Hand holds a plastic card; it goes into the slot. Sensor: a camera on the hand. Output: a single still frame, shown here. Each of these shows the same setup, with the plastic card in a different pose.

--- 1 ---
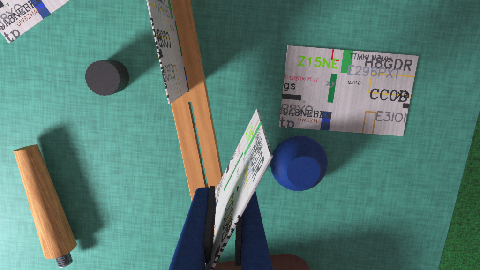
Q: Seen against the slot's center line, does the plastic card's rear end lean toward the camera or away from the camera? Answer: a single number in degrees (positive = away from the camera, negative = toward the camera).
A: -1

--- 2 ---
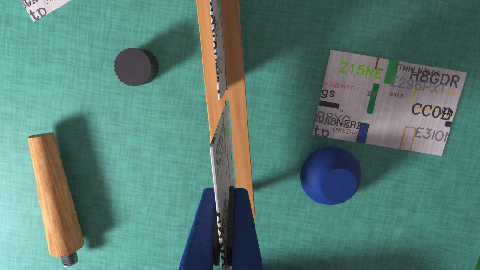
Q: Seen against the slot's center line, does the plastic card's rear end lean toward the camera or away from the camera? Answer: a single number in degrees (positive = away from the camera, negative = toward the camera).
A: 0

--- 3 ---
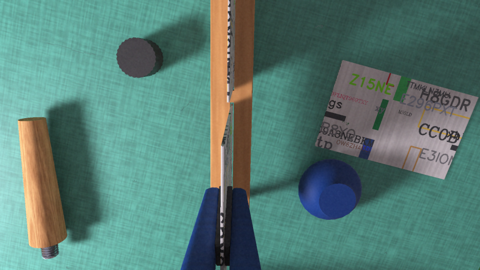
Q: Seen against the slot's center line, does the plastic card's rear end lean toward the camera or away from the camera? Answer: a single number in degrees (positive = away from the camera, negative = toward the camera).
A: 0

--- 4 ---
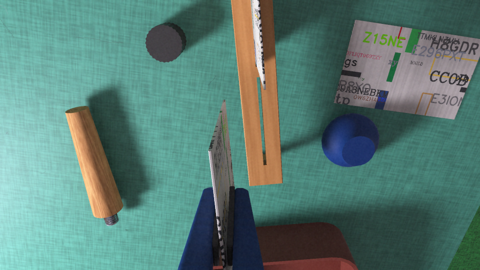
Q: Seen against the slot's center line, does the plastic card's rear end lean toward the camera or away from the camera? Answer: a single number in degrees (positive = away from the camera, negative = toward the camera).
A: -8

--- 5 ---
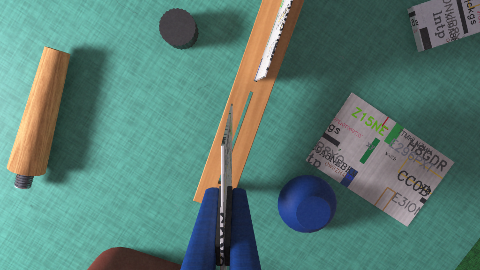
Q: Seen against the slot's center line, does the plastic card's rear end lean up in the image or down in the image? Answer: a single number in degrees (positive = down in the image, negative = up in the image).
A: +5

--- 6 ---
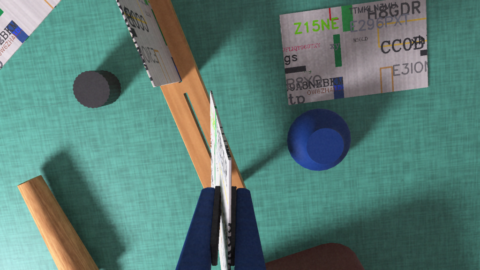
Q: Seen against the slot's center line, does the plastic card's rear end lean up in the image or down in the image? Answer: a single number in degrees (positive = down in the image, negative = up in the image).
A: +8

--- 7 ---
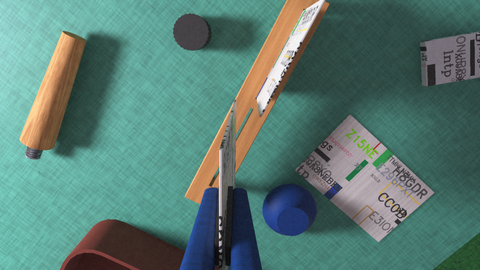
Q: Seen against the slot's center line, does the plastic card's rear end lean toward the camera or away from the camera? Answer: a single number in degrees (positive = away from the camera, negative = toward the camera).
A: 0
